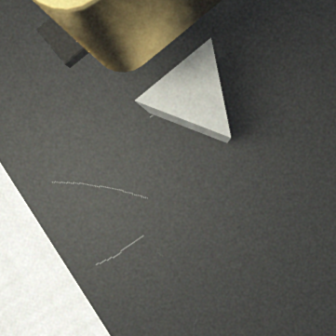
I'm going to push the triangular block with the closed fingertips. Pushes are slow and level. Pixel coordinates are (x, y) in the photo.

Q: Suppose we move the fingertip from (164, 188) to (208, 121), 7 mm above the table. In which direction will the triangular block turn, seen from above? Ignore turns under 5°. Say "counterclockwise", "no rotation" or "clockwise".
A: counterclockwise
